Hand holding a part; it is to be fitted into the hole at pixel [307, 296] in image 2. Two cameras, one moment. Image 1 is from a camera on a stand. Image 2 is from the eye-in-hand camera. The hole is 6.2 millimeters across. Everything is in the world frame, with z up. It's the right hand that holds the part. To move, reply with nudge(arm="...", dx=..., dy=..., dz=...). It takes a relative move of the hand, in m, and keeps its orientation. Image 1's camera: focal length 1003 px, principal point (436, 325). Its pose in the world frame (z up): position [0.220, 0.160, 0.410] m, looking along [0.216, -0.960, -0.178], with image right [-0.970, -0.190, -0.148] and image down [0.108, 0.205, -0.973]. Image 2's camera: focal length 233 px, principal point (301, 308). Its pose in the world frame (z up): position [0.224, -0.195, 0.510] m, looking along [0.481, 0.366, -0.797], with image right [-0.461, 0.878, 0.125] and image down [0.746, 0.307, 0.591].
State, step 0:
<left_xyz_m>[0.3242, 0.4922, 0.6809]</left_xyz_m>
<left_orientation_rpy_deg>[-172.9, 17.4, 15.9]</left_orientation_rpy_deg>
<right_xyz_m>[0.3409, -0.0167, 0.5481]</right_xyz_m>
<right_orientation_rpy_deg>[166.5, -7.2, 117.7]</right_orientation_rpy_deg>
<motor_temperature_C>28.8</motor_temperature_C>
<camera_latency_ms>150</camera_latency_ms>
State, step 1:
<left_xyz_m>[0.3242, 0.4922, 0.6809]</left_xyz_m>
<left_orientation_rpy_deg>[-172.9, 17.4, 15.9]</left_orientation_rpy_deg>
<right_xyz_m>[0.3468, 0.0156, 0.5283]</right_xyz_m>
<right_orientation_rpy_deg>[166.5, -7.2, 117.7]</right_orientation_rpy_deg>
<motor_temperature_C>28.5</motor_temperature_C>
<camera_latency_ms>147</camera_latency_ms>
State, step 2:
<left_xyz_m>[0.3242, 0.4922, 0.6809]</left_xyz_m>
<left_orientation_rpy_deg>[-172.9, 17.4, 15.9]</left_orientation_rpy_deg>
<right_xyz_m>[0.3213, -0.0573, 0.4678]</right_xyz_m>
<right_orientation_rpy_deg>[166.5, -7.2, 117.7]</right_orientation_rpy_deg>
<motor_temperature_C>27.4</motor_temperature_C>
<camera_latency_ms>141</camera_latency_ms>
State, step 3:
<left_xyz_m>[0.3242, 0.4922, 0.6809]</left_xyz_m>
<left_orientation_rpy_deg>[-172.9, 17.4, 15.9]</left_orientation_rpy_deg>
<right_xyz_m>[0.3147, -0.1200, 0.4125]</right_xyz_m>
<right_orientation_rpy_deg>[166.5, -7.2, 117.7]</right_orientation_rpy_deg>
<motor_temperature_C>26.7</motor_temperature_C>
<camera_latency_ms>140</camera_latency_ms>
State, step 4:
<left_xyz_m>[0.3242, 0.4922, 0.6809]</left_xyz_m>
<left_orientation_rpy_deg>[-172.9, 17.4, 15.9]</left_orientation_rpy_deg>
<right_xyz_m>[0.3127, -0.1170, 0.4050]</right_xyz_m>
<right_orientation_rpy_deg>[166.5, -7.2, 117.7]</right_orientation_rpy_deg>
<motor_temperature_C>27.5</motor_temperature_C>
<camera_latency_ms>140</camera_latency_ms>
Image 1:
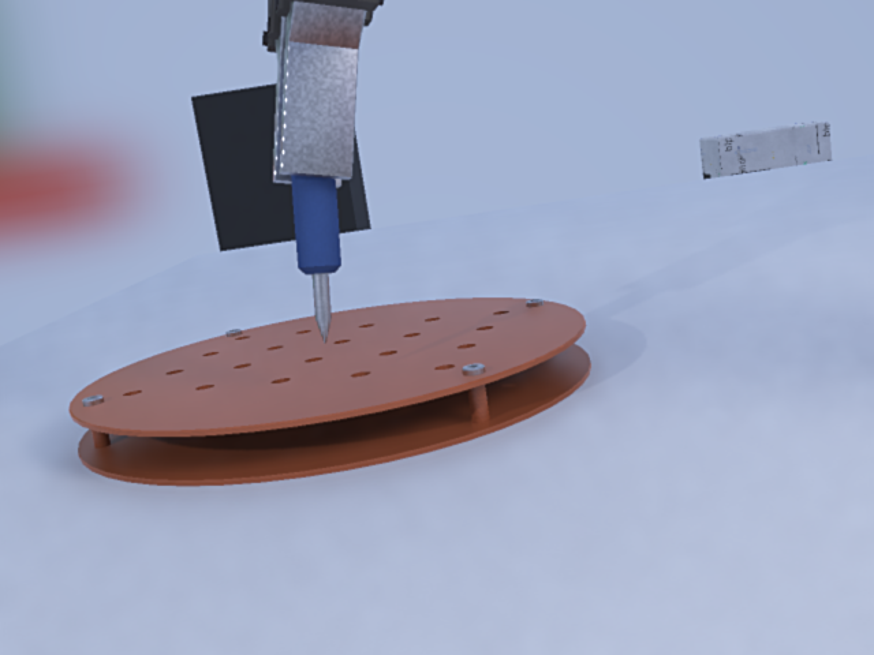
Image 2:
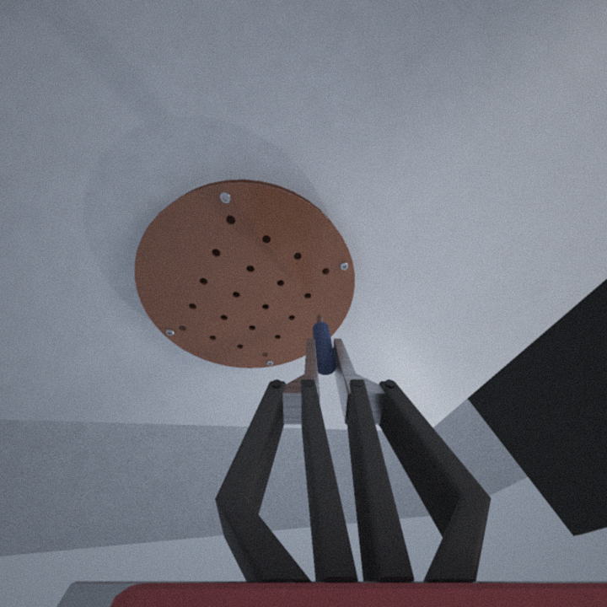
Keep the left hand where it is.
nudge(arm="left", dx=0.0000, dy=0.0000, dz=0.0000)

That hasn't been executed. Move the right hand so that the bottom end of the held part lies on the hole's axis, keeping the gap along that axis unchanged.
nudge(arm="right", dx=-0.0054, dy=-0.0114, dz=0.0000)
